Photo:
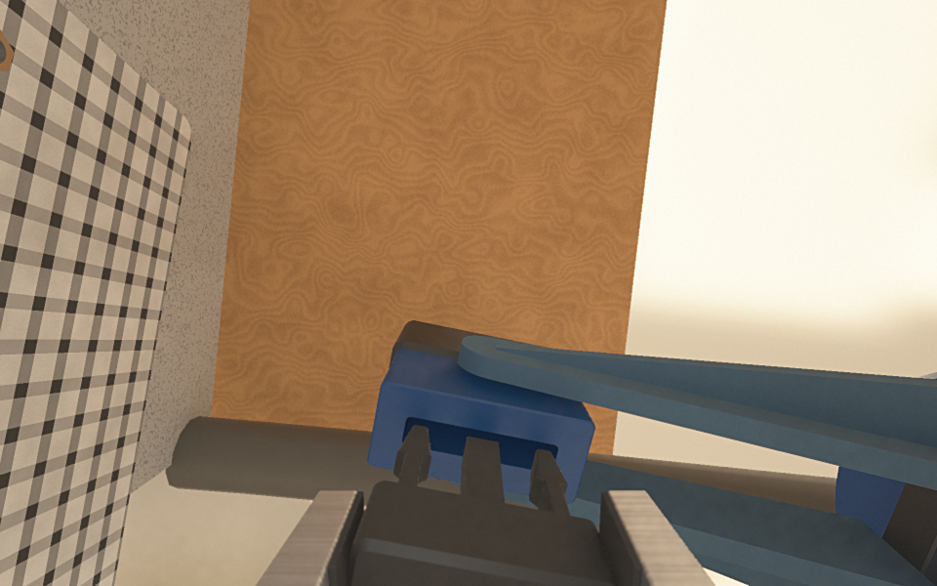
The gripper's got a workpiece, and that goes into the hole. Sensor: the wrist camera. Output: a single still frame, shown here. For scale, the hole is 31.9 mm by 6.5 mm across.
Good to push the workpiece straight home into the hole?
Yes. It's lined up and straight, so slide it straight in.

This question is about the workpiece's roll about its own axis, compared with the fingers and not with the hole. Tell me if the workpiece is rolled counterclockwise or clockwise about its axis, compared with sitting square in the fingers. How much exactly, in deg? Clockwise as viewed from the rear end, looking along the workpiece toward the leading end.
clockwise, 12 degrees

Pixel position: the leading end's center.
(479, 451)

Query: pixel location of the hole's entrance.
(480, 445)

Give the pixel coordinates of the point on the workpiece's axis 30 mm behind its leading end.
(482, 568)

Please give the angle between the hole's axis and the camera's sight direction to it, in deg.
29 degrees

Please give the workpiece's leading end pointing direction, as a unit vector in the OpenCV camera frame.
[0.01, -0.19, 0.98]

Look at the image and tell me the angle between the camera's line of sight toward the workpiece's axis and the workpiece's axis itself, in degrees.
30 degrees

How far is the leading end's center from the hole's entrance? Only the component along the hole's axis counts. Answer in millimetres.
2 mm

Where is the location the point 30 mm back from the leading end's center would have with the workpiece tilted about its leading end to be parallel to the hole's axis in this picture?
(483, 568)

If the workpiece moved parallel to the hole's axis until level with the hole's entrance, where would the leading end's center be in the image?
(479, 445)
